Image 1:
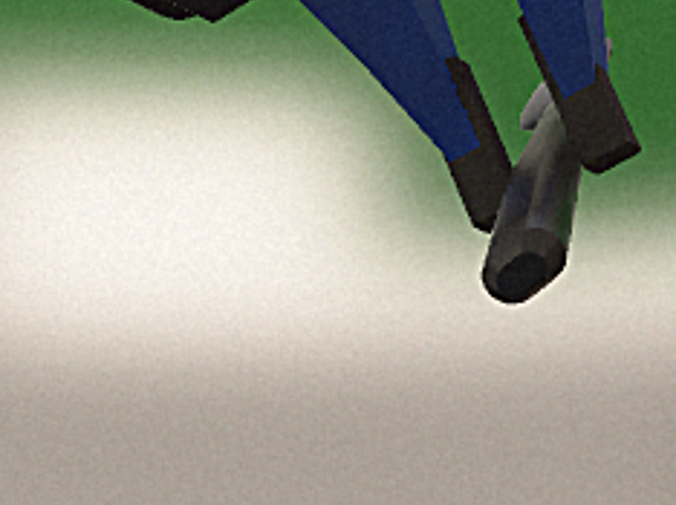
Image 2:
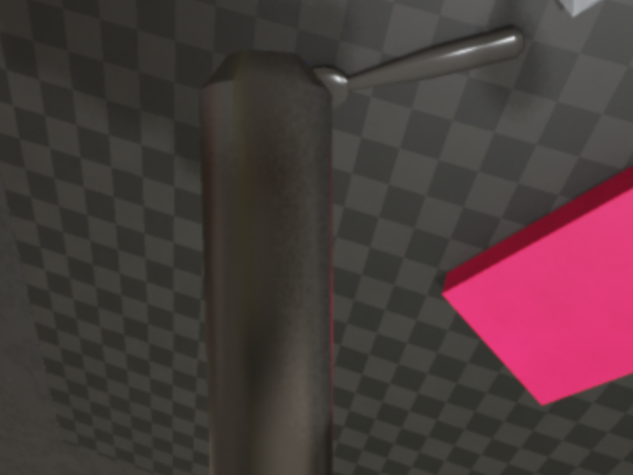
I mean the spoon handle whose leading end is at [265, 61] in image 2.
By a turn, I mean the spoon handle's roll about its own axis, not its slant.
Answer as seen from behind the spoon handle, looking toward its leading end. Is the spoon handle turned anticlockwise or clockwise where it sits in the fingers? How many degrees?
clockwise, 10.6 deg

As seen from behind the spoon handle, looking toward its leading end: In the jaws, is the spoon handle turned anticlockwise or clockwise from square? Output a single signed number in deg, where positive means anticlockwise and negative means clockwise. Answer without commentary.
-10.6

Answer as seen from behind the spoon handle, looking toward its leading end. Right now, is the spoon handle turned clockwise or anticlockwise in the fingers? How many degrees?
clockwise, 10.6 deg
